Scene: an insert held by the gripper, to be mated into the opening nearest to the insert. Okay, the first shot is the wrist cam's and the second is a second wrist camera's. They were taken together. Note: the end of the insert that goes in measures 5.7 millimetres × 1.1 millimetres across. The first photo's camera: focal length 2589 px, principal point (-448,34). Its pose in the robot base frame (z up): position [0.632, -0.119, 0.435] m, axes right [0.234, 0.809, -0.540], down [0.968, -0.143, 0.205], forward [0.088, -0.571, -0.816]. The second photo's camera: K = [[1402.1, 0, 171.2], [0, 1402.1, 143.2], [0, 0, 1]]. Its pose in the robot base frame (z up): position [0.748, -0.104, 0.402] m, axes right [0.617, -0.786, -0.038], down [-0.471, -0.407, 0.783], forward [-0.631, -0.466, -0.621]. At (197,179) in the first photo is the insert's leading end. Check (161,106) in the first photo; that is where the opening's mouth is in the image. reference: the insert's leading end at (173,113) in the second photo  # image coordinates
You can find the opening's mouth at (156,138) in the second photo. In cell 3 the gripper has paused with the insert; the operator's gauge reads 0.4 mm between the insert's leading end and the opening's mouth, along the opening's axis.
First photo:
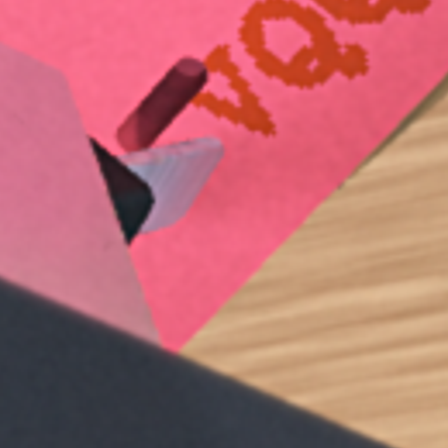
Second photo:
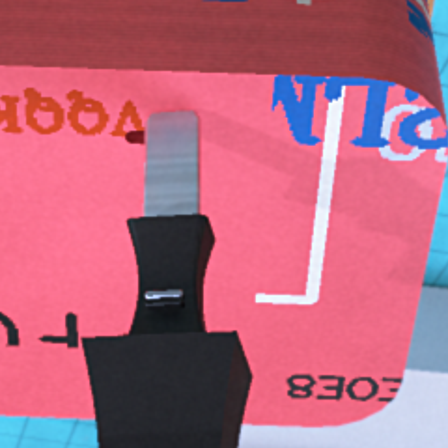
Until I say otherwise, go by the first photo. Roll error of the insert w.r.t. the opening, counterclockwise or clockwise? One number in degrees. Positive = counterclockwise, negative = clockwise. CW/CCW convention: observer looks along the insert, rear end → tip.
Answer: 9
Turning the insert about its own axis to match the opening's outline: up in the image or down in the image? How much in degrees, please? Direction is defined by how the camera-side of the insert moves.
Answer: 9 degrees down
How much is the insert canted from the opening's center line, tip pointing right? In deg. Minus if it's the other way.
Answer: 18
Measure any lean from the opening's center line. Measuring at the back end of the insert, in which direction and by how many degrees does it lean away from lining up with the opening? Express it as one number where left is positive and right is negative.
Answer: +18°
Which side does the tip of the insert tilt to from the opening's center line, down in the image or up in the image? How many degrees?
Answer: 10 degrees down
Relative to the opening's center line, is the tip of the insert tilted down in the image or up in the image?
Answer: Down
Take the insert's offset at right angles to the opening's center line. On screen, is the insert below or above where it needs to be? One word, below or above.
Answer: below
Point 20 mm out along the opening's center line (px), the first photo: (57,252)
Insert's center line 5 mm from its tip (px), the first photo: (147,191)
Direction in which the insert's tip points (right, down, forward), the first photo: [0.68, -0.08, 0.73]
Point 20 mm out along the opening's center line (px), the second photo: (146,283)
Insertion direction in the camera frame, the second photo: [0.04, -0.68, 0.73]
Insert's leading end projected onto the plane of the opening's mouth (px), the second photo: (173,111)
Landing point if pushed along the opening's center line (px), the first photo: (199,177)
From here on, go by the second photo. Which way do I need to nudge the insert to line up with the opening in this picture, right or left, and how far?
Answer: Left, 1.6 mm
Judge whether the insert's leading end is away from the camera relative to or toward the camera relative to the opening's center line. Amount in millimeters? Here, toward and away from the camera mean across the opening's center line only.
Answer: 3.9 mm toward
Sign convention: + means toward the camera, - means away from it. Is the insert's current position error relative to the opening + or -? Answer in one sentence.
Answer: The error is +.
